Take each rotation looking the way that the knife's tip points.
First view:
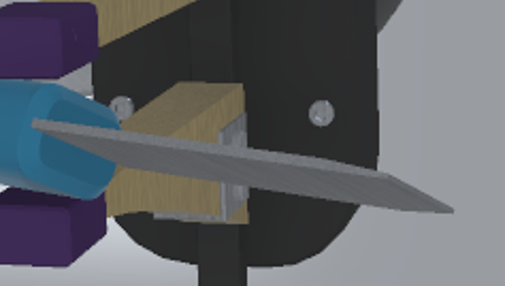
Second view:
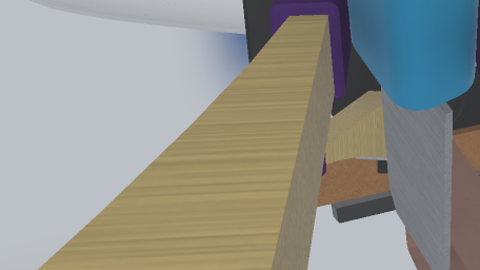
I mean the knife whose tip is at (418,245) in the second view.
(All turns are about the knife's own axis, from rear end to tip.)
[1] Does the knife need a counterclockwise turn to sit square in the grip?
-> No

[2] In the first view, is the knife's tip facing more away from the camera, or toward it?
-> Toward

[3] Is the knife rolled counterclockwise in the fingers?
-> Yes
